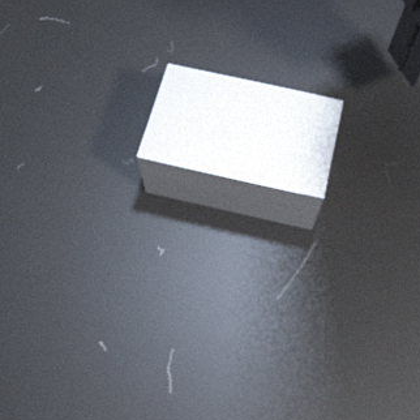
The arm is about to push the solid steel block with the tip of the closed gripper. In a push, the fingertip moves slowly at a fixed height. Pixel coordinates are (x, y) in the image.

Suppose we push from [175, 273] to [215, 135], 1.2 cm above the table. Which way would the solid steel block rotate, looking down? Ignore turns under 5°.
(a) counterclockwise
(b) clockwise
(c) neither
b
